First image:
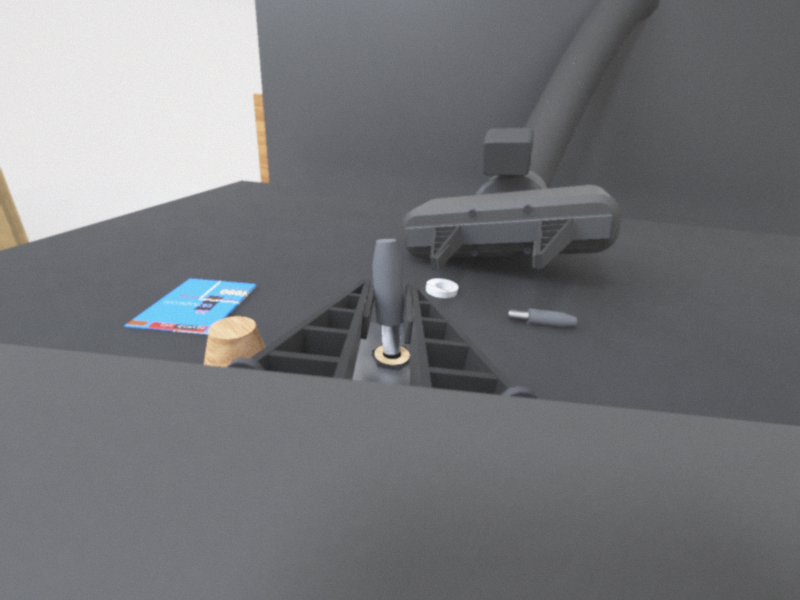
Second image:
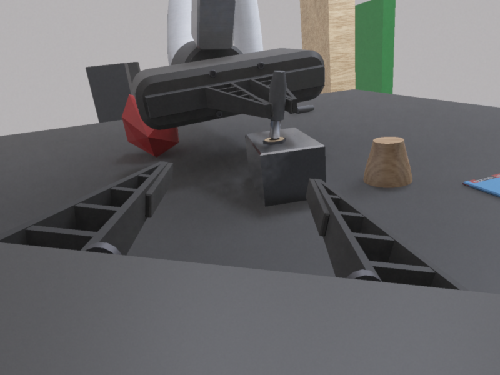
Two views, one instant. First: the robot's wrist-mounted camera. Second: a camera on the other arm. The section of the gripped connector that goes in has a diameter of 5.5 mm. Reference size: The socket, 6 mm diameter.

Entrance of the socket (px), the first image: [392, 354]
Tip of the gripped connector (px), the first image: [392, 352]
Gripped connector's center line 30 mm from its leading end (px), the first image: [387, 258]
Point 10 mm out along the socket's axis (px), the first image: [394, 326]
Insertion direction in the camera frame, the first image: [-0.07, 0.89, 0.45]
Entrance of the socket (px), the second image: [274, 139]
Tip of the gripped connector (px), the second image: [274, 138]
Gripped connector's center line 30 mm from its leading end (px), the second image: [278, 82]
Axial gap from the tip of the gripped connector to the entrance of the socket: 0.5 mm
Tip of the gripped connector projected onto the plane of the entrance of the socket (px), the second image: [274, 139]
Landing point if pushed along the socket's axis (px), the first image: [392, 354]
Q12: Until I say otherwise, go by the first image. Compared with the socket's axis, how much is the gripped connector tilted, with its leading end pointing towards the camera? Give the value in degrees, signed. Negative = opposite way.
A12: 7
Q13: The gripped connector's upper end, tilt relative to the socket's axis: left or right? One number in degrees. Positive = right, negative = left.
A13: -7
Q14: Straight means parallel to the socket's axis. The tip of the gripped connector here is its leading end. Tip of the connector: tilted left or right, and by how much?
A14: Right by 7°
